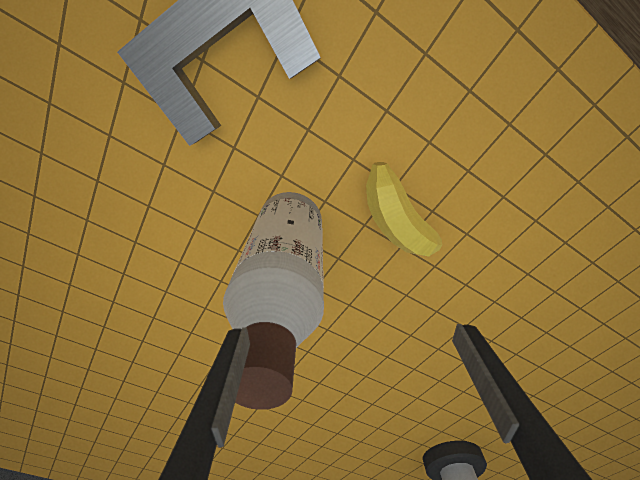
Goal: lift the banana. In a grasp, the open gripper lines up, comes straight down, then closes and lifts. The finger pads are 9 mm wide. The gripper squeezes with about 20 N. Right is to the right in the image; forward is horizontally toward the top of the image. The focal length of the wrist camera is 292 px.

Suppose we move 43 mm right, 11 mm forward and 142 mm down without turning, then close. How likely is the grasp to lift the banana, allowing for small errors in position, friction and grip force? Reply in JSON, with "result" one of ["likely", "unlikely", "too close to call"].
{"result": "too close to call"}

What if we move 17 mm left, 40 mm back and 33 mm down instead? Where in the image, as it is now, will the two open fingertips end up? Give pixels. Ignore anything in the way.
(239, 340) and (380, 337)

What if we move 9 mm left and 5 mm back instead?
(225, 344) and (425, 341)
